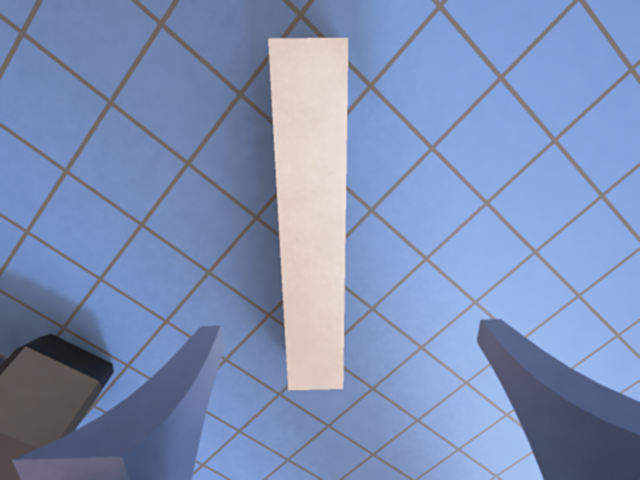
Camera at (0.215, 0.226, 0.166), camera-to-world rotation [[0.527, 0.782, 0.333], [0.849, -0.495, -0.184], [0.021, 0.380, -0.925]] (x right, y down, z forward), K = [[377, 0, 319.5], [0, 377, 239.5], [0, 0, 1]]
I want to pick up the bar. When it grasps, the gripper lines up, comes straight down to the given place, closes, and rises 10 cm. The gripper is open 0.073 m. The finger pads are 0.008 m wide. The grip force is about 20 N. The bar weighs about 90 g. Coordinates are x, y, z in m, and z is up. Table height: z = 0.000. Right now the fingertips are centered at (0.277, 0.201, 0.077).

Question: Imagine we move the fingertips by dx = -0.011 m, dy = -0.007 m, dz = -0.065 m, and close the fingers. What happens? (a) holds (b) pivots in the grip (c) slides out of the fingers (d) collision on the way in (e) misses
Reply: a
